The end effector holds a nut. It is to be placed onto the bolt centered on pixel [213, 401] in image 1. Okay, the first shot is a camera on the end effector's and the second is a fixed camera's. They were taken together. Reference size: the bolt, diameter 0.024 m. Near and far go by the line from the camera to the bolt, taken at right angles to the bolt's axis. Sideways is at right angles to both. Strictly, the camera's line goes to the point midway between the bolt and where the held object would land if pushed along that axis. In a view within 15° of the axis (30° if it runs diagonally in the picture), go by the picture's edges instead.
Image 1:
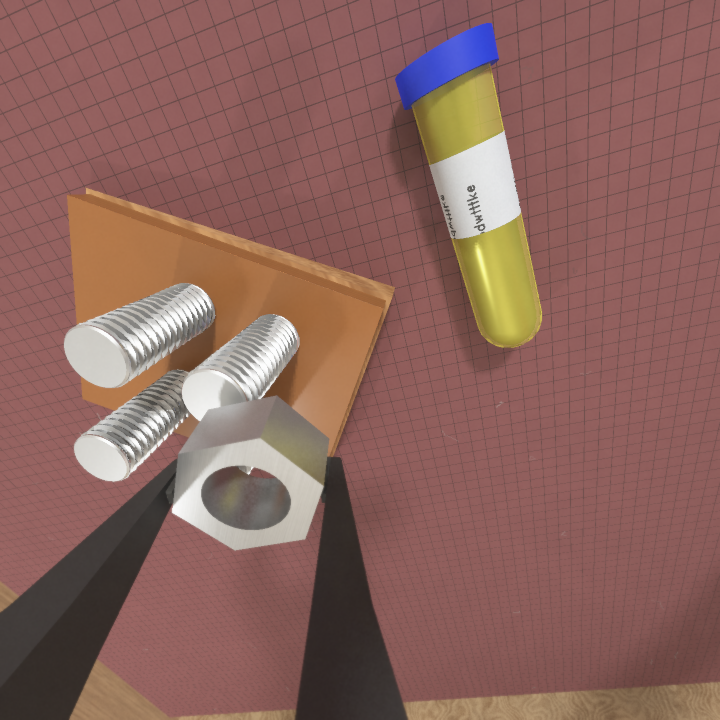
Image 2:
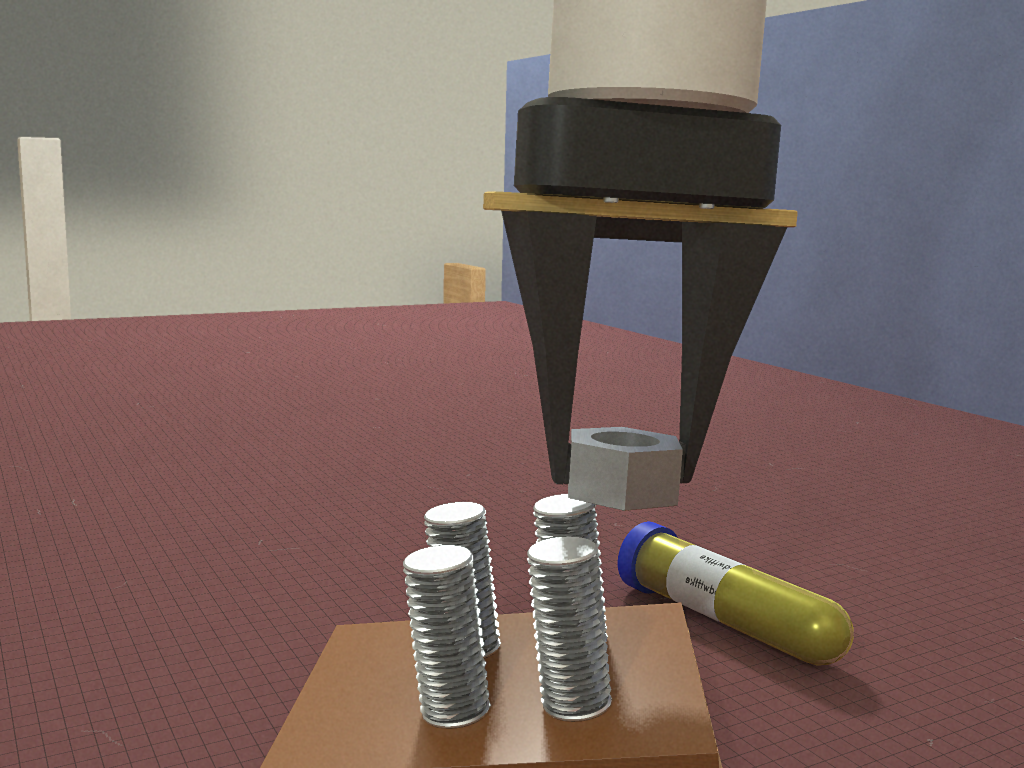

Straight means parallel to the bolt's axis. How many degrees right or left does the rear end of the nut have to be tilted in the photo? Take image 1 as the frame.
7° left.

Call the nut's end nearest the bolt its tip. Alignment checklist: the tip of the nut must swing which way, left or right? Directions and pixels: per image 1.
right

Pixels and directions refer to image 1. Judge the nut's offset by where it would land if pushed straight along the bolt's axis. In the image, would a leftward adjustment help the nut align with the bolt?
Yes

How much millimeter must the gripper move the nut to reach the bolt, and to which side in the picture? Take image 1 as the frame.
22.7 mm to the left

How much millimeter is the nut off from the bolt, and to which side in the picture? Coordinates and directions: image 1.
22.7 mm to the right
